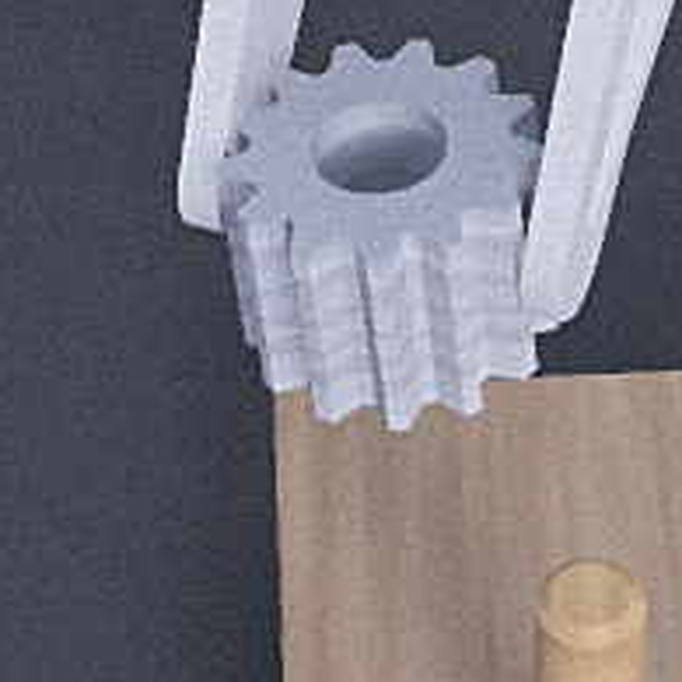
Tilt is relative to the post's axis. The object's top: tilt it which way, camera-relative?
Toward the camera.
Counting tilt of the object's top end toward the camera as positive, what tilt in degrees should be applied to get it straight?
5°
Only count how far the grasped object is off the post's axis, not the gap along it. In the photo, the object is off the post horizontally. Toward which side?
The left side
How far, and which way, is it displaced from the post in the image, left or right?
15.8 mm left
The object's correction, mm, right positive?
15.8 mm
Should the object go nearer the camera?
Yes
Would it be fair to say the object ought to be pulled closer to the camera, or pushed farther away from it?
pulled
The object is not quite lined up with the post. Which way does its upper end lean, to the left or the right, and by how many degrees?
To the left, 5°
